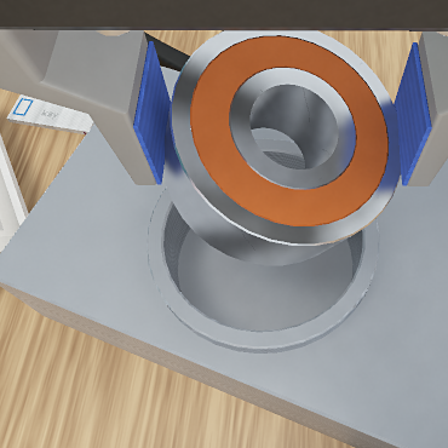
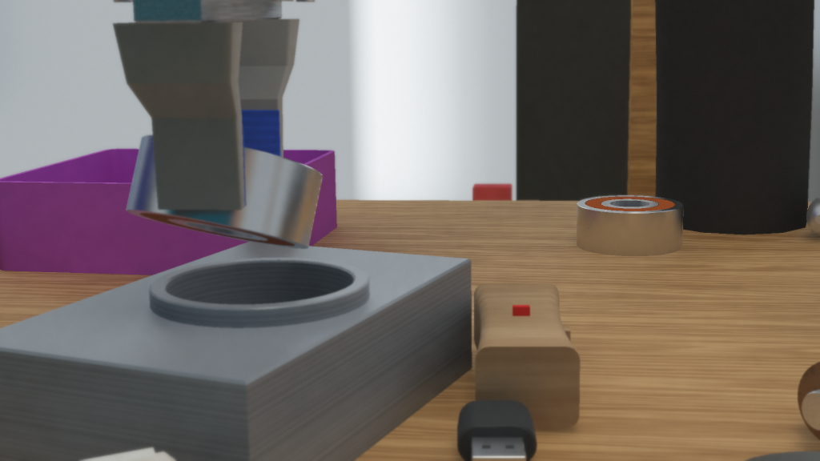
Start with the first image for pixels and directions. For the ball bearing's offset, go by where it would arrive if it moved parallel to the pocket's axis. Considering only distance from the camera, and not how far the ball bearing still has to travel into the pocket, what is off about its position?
It is too far from the camera

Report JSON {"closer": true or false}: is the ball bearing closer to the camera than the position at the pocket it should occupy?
{"closer": false}

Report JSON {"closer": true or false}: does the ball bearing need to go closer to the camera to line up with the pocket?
{"closer": true}

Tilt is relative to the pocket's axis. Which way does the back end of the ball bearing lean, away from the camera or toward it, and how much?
Toward the camera, 12 degrees.

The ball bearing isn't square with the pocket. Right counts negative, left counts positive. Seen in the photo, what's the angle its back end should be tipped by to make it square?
16°

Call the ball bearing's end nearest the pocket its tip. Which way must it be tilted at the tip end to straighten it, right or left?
right

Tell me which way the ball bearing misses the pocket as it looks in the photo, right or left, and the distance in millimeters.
Right, 2 millimeters

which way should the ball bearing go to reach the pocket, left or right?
left
